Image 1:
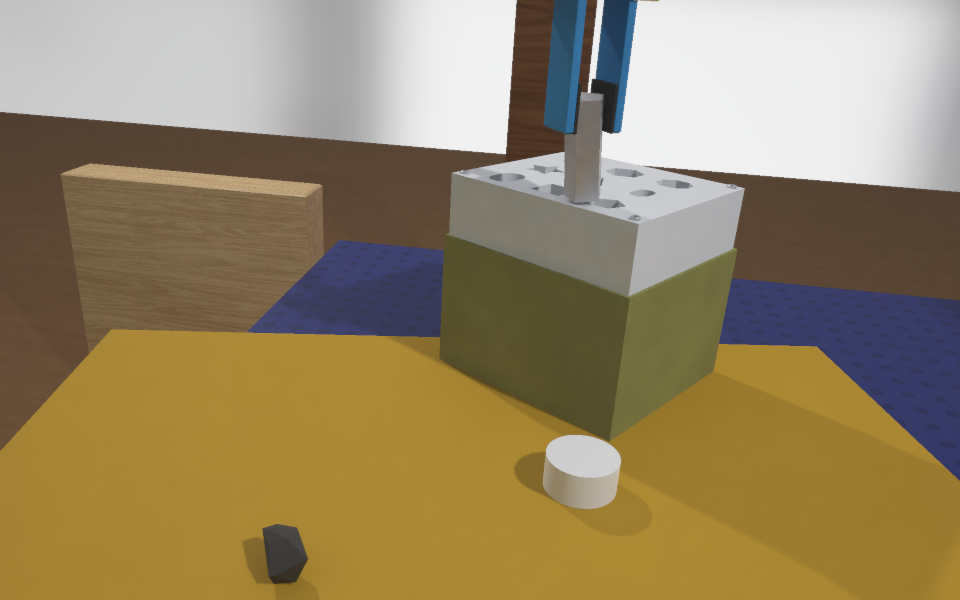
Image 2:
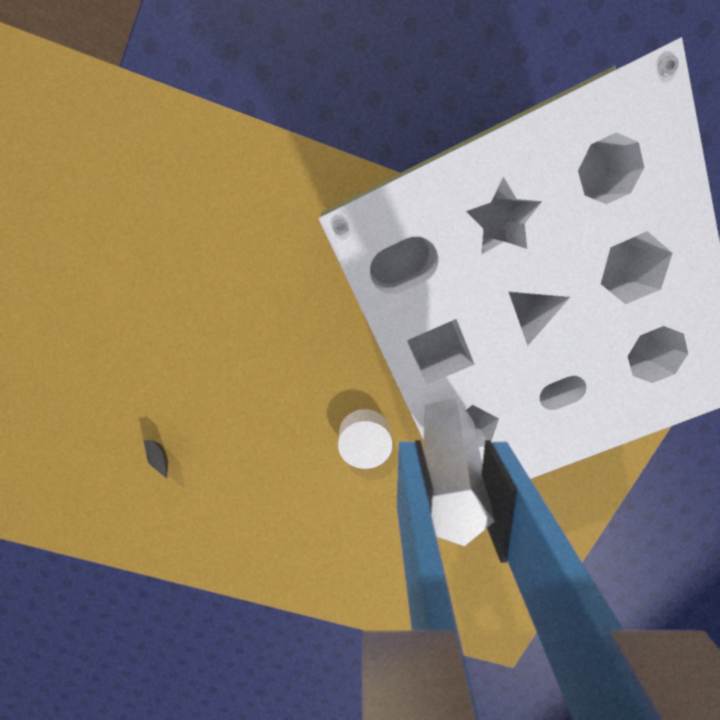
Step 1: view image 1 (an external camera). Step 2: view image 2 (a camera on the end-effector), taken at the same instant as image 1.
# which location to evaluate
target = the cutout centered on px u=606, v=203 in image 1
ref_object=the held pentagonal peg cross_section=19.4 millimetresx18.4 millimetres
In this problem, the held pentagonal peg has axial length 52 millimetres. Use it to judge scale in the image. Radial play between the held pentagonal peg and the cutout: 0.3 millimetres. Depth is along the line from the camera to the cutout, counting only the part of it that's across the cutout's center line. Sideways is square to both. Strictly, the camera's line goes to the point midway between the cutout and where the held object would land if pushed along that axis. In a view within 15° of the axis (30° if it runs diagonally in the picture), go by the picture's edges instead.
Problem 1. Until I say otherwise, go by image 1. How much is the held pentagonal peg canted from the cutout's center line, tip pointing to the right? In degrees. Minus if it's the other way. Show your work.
Tip at [583, 196]
50 mm back along its center line: [585, 100]
If it were straight, that would be at [594, 98]
The difference has a component of 8.2 px to the left
At about 2.03 px/mm, that's 8.2 / 2.03 = 4.0 mm
Its rear end leans asin(4.0 / 50) = 5° that way, so its tip points to the right
Final answer: 5

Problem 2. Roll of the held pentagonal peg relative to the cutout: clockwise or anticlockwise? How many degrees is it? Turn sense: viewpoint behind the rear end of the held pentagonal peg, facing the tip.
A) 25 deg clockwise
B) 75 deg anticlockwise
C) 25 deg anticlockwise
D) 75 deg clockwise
A

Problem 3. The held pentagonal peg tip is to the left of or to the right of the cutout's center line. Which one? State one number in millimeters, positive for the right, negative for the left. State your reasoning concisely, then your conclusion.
Tip at [583, 196], cutout at [606, 203]
Gap along the axis ≈ 2.9 mm
Pushed straight in, it lands at [582, 201]
Its miss has a component of 24.2 px to the left
Scale that way ≈ 1.92 px/mm
Offset = 24.2 / 1.92 = 12.6 mm
Final answer: -12.6

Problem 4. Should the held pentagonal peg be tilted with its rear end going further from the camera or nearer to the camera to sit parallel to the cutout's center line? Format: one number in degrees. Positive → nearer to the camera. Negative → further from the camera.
-7
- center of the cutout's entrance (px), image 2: [473, 428]
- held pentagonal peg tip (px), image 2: [446, 419]
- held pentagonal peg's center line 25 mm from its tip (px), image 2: [450, 458]
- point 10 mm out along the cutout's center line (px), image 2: [480, 441]
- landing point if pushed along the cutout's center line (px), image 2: [444, 416]

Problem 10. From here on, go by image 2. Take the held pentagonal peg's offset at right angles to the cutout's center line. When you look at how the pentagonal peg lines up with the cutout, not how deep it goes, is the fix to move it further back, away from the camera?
Yes

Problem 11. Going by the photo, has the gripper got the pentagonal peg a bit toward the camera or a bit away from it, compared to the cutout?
A bit toward the camera, 9.8 mm.
